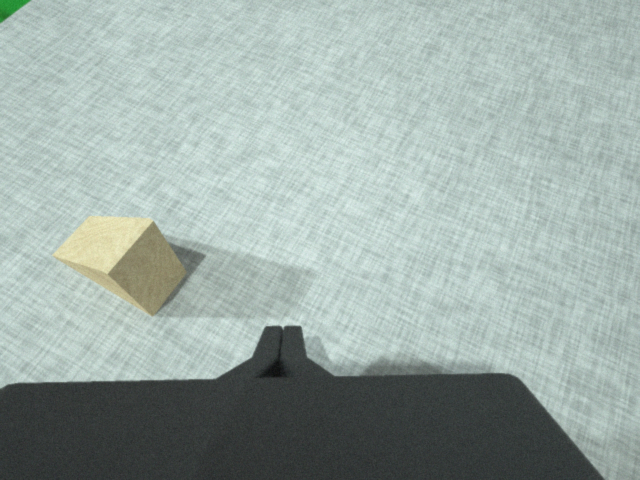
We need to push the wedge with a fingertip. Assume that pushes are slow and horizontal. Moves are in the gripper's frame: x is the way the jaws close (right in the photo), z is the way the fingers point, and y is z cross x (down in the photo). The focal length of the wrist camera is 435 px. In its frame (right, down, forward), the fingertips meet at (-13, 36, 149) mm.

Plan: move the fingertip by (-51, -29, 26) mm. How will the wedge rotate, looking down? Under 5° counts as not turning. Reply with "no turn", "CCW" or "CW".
CCW
